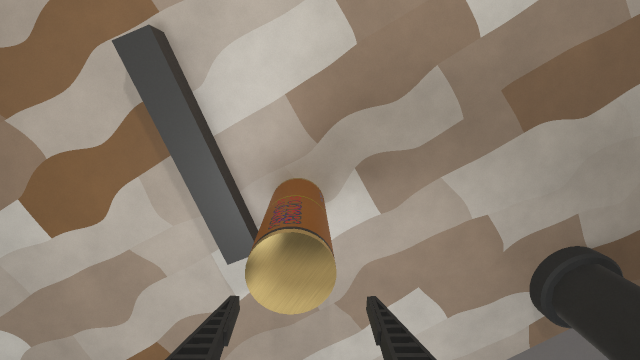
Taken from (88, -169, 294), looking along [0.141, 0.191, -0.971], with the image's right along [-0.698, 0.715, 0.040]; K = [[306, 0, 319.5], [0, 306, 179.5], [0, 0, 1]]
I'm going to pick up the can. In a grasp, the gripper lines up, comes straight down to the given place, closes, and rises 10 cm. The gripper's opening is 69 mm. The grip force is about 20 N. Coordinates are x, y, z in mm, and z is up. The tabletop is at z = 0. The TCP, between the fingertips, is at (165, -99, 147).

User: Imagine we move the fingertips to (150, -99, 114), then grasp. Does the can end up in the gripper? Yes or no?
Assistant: No
